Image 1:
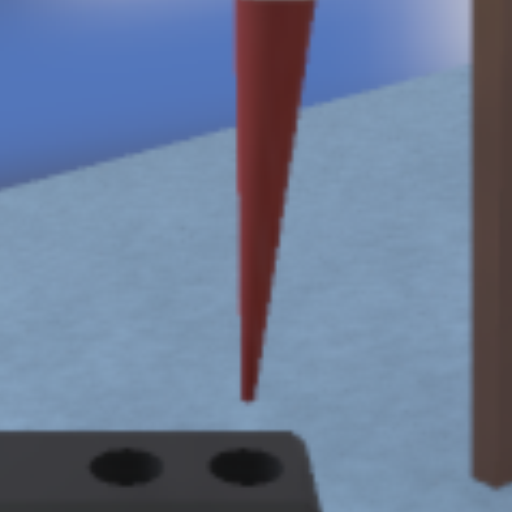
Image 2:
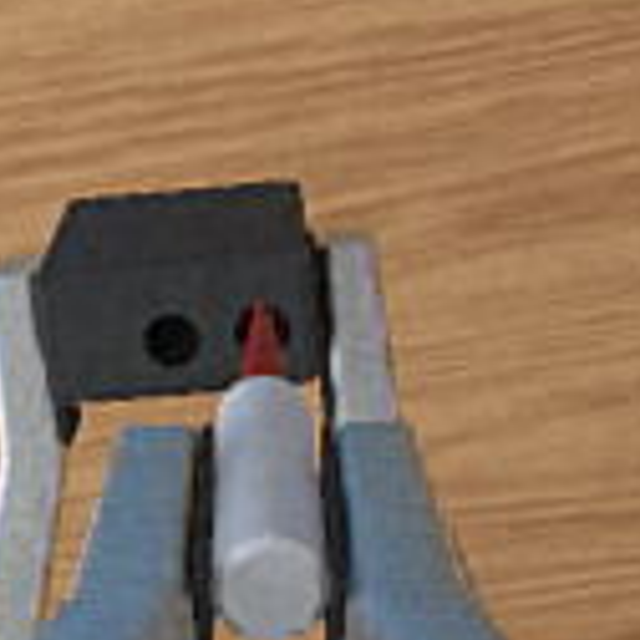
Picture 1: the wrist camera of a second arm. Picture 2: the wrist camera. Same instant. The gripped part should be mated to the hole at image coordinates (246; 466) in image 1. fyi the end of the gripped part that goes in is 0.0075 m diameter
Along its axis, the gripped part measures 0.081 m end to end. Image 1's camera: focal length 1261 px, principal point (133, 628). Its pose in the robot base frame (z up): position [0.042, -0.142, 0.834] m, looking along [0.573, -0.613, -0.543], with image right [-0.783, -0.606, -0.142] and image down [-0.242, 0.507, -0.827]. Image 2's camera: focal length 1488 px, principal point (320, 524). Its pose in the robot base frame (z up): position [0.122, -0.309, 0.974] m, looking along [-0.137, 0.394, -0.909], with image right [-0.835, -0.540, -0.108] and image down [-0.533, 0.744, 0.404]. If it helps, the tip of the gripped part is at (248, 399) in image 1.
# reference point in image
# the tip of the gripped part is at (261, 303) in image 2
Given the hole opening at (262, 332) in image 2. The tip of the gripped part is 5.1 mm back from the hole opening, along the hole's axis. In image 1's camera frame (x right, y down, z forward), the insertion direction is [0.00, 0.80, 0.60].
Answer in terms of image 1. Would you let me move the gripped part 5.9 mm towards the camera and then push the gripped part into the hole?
Yes. It's already straight, so go ahead.
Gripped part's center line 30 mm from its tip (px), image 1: (267, 113)
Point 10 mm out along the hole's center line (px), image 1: (251, 382)
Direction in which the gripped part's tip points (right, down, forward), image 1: [-0.01, 0.80, 0.60]
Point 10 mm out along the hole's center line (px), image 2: (263, 357)
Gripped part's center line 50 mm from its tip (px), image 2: (266, 451)
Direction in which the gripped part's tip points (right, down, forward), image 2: [-0.05, -0.45, 0.89]
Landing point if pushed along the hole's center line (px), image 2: (261, 292)
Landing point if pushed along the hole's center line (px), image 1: (245, 440)
